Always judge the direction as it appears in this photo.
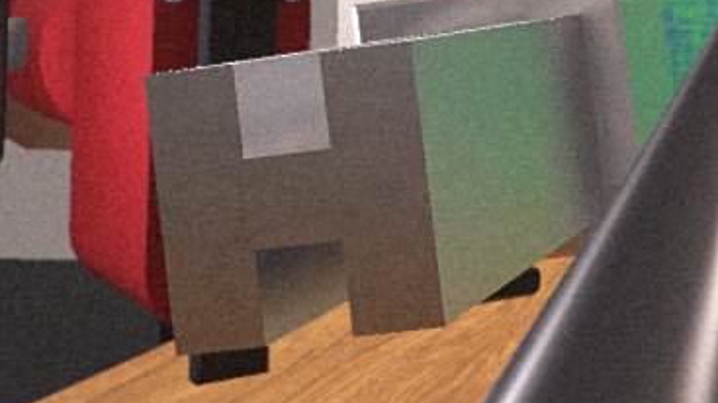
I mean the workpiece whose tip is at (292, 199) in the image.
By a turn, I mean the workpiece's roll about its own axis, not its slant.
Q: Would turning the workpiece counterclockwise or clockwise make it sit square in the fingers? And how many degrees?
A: Clockwise, 9°
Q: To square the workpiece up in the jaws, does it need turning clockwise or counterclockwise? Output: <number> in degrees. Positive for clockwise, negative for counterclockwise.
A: 9
